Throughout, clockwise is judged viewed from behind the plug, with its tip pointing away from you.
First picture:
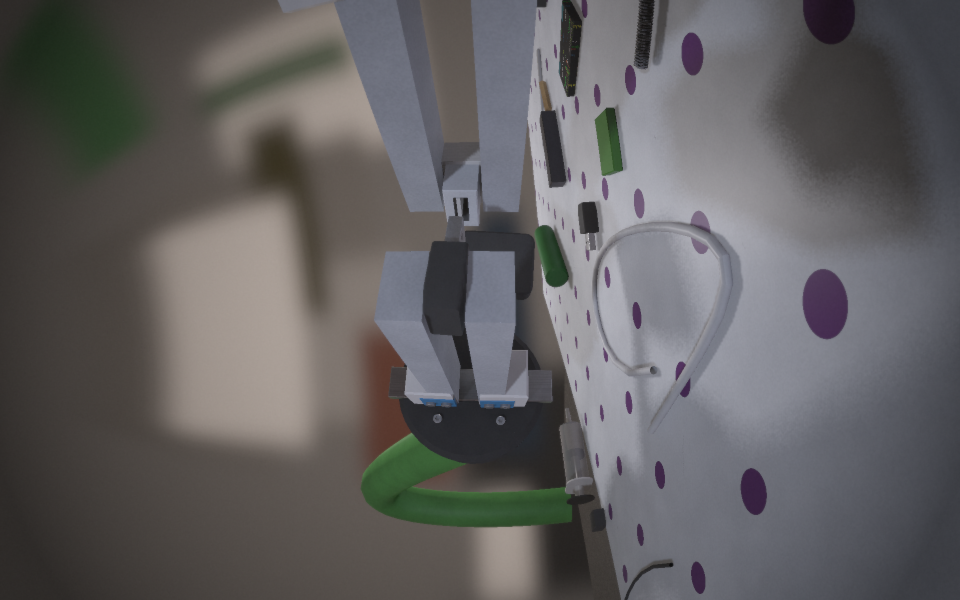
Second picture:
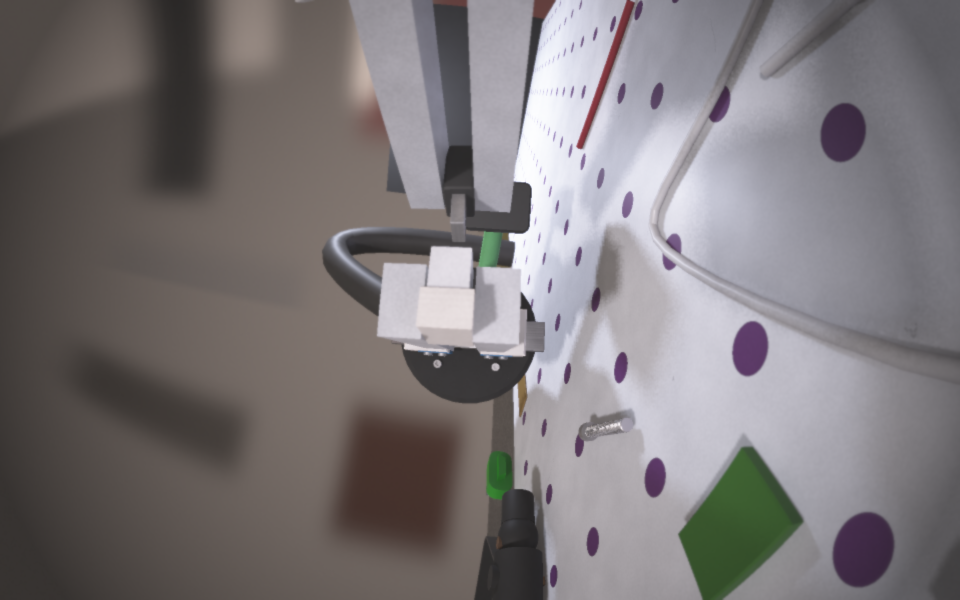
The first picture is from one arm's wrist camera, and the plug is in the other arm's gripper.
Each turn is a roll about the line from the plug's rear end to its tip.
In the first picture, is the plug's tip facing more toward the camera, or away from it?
Away
